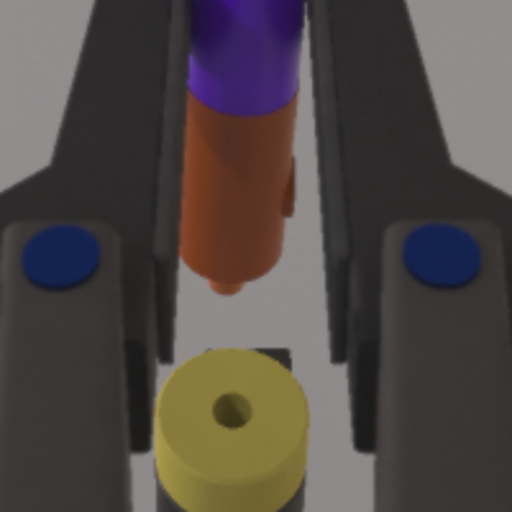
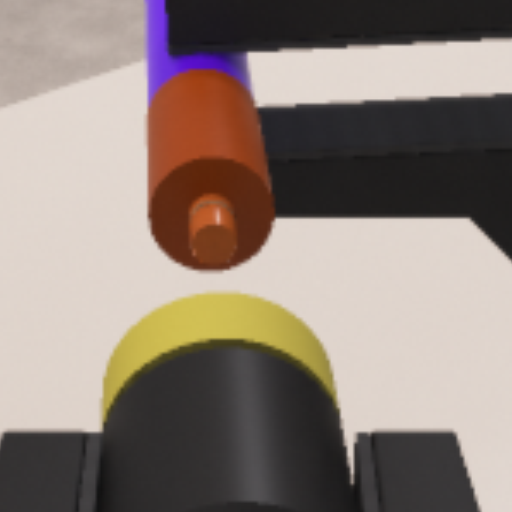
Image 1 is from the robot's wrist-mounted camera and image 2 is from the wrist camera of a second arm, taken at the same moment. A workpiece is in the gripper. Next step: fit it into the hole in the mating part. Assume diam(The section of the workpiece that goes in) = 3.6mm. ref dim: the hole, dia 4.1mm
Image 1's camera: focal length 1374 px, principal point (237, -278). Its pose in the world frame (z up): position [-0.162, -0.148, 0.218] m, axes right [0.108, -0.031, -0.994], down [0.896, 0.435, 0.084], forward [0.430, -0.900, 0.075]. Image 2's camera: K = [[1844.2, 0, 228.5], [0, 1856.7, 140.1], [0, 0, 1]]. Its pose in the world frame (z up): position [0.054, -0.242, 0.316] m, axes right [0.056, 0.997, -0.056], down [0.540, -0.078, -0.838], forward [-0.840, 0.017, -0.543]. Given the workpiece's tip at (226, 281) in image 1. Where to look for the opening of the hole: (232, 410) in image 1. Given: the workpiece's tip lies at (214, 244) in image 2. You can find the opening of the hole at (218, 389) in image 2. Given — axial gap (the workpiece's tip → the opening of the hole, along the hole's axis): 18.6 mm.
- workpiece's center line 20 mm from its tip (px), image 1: (239, 116)
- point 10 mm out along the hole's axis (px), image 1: (234, 340)
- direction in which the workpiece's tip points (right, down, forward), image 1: [-0.06, 0.90, 0.43]
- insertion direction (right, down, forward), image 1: [-0.02, 0.90, 0.44]
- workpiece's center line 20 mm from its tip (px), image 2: (204, 141)
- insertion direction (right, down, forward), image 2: [0.05, 0.43, -0.90]
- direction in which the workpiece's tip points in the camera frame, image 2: [0.05, 0.39, -0.92]
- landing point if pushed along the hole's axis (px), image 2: (225, 377)
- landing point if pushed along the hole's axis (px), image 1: (223, 415)

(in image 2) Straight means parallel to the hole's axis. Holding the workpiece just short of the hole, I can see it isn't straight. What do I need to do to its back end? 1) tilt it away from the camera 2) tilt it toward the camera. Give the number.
2

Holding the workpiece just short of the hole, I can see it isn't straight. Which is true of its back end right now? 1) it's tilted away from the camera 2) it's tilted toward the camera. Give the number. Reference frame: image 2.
1

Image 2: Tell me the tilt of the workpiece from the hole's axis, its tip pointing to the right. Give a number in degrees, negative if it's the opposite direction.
0.2
